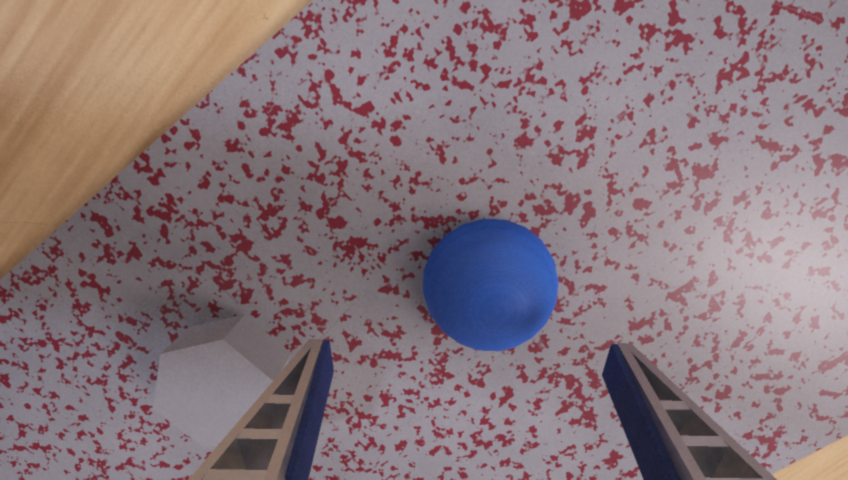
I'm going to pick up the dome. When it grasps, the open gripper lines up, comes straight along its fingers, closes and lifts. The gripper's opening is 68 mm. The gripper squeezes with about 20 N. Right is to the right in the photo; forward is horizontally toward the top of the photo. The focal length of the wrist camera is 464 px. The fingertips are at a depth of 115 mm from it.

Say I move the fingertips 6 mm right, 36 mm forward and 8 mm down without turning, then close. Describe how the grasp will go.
The fingers miss it, and close on air.

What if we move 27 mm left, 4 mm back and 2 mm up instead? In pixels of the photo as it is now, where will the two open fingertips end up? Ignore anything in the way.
(225, 372) and (498, 376)

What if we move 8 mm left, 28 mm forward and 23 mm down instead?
(316, 222) and (559, 224)

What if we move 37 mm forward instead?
(322, 210) and (624, 213)
